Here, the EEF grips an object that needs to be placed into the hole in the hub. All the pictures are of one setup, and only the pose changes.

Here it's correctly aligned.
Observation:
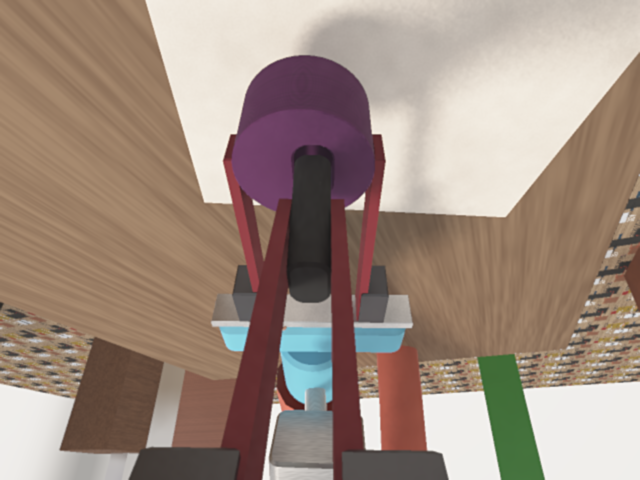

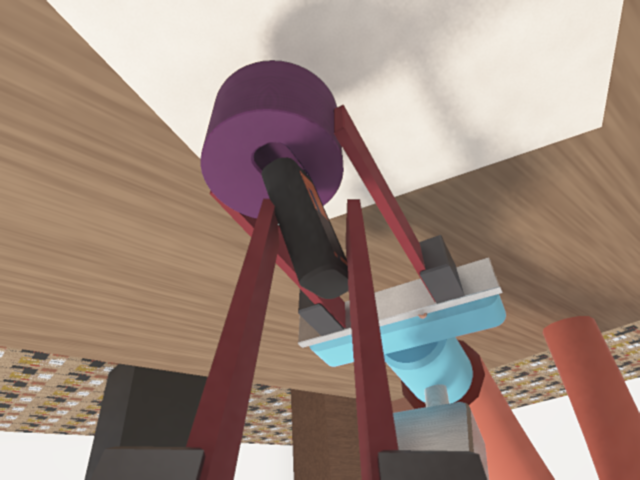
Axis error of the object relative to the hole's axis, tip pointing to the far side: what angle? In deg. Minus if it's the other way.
-4.8
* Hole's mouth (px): (281, 170)
